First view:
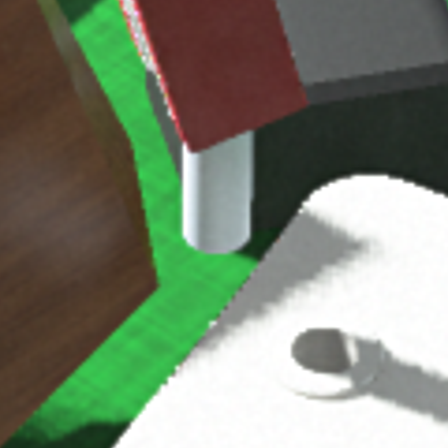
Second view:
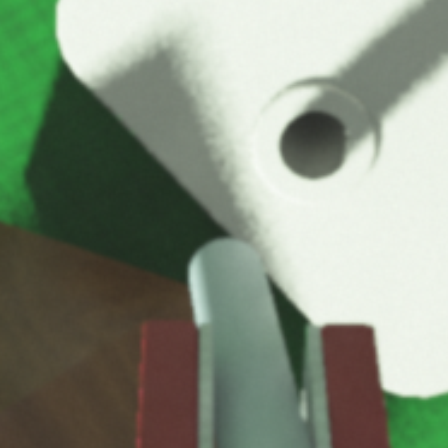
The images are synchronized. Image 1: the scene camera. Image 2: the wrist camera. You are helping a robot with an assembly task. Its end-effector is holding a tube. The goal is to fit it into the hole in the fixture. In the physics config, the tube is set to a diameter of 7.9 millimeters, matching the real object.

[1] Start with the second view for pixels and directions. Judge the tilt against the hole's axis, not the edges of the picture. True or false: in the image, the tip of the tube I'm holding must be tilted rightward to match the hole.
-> True

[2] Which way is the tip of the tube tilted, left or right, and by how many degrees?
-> Left, 3 degrees

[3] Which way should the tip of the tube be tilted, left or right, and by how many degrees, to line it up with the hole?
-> Right, 3 degrees

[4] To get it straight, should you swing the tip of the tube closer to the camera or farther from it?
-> farther

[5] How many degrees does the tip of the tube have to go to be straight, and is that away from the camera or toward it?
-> 3°, away from the camera

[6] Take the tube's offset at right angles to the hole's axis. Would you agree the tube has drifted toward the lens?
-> No

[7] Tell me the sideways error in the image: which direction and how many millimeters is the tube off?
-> Left, 11 mm

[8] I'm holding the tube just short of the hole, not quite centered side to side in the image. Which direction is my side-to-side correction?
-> Rightward.
